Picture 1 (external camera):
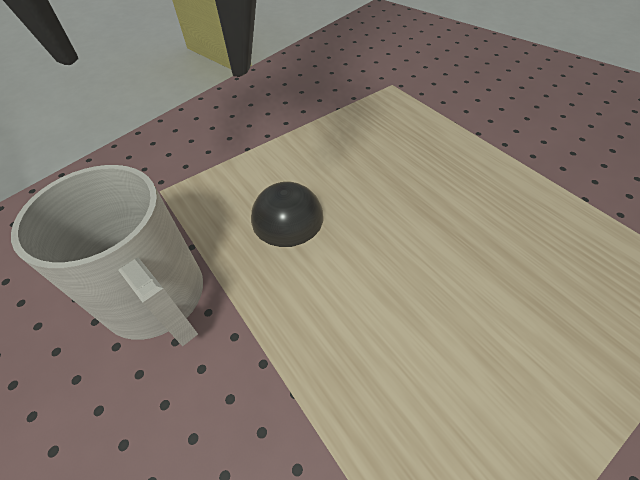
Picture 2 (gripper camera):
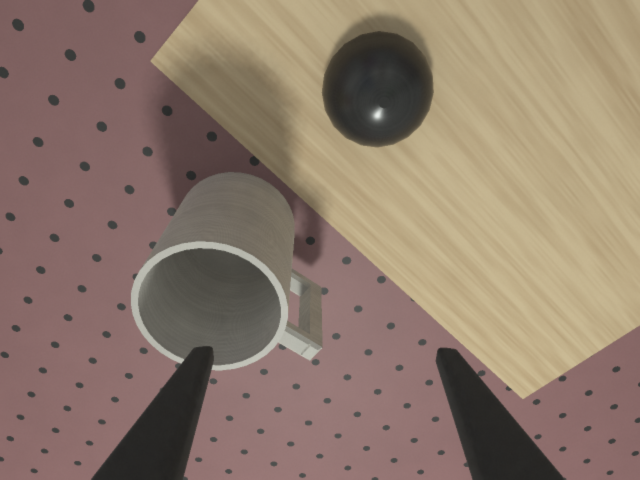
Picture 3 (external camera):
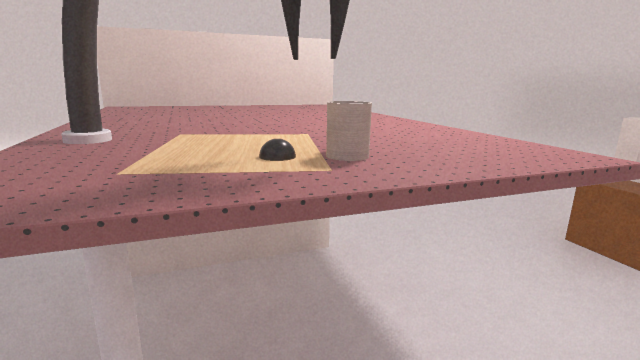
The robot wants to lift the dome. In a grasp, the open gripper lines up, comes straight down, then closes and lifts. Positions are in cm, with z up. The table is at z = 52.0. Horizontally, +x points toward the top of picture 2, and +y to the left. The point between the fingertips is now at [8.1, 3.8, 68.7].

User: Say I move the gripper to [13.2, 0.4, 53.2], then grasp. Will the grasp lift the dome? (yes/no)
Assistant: yes

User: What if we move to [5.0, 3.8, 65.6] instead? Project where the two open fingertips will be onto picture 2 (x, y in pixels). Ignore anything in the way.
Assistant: [233, 362] and [412, 363]

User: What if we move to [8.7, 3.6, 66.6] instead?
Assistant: [227, 303] and [431, 305]
